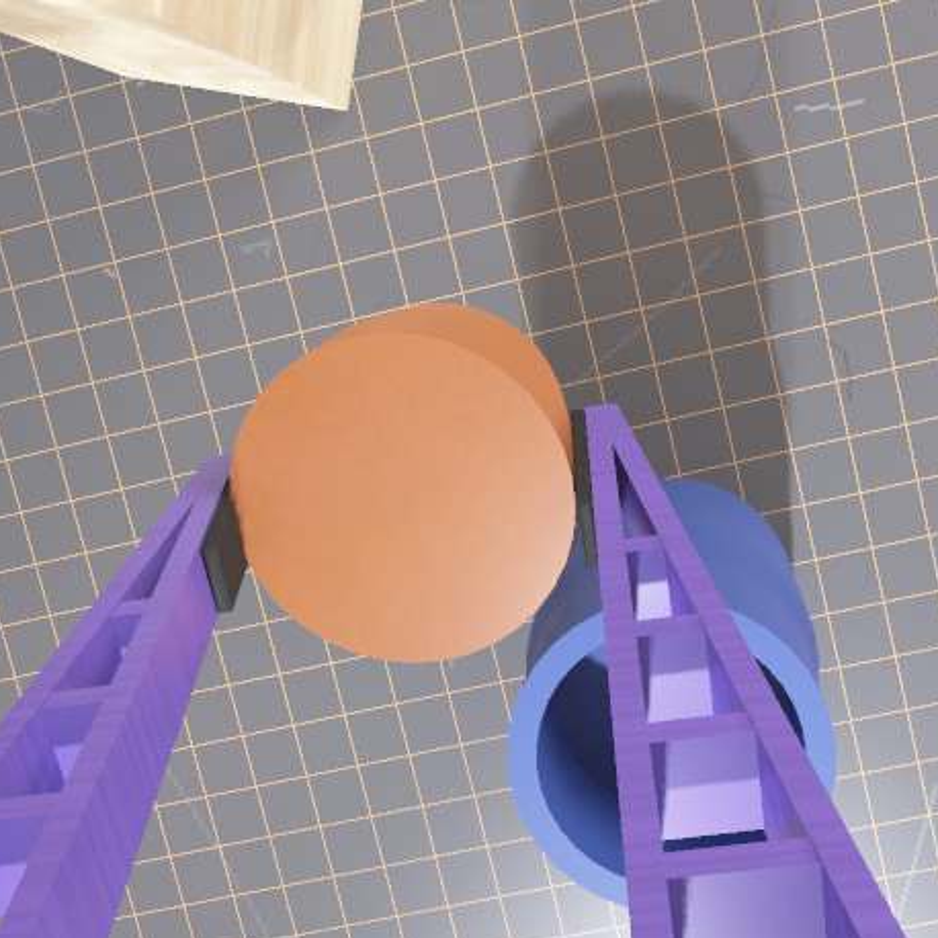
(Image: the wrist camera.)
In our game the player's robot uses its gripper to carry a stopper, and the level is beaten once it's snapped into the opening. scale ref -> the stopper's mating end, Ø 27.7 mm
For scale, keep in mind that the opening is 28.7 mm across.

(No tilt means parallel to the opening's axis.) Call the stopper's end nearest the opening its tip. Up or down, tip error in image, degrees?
Up 11°
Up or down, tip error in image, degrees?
Up 11°
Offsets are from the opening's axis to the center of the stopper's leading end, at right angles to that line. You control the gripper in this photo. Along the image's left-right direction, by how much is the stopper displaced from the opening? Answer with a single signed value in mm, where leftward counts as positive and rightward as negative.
+22 mm
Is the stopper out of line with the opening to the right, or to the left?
left
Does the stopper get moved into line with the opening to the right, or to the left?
right
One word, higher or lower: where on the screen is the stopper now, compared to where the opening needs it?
higher
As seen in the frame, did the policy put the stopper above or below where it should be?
Above
